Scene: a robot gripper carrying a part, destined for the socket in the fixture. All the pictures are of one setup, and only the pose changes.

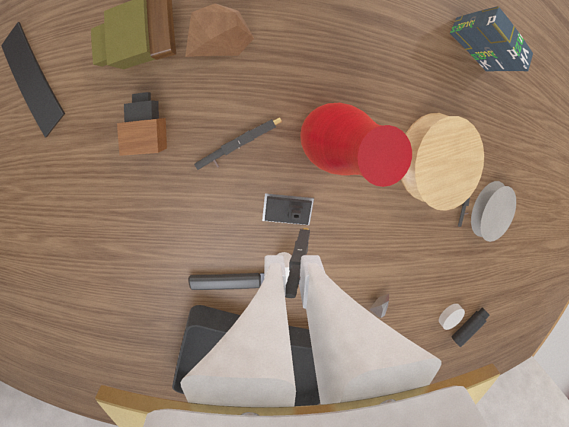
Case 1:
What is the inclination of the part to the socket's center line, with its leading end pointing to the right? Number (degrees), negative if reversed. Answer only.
12
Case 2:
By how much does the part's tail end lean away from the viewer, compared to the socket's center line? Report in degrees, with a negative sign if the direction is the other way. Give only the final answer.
-4
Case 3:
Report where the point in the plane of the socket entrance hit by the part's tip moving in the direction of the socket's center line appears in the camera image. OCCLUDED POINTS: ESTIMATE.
x=301, y=216
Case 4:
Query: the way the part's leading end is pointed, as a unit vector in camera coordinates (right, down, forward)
[0.16, -0.36, 0.92]
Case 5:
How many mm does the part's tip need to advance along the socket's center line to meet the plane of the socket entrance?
23.9 mm

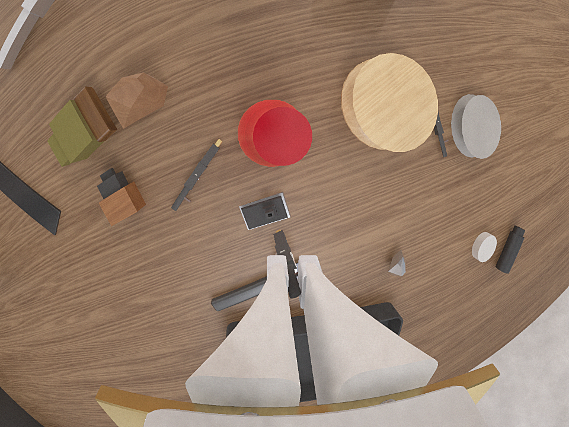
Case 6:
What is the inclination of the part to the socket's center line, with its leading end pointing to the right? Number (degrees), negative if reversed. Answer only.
-4
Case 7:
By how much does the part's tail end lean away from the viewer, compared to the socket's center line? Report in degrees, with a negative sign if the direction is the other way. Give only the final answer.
-1
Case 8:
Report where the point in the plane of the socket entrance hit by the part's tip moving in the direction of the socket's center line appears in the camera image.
x=276, y=213
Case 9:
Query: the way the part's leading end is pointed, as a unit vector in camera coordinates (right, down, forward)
[-0.13, -0.33, 0.93]
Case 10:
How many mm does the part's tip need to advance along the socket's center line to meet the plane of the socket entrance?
38.7 mm

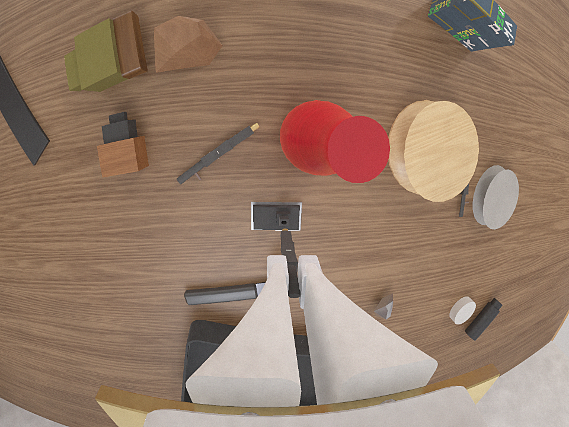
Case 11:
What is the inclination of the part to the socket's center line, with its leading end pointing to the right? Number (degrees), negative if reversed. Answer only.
0
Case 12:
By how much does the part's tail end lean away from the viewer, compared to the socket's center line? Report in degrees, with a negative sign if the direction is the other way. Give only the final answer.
0
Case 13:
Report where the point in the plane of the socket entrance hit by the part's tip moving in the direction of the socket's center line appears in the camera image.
x=284, y=222
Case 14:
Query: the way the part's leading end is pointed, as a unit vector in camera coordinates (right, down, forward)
[-0.06, -0.35, 0.93]
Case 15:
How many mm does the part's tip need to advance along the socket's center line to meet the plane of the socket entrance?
14.7 mm
